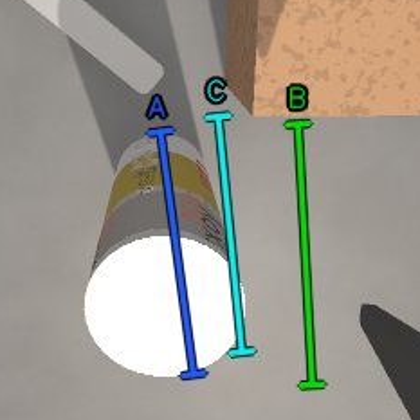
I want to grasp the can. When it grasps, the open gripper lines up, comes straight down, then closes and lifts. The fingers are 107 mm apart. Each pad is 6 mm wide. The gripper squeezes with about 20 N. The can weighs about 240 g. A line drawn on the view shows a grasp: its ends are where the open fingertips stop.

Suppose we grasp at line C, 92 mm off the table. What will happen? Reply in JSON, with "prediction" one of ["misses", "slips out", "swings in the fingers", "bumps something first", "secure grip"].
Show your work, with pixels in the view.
Open fingertips: [218, 116] and [242, 352]
Way in: clear.
The fingers overlap it by 42 mm from their tips.
They meet a corner or a slope.
That's too steep for friction to hold.
Answer: {"prediction": "slips out"}
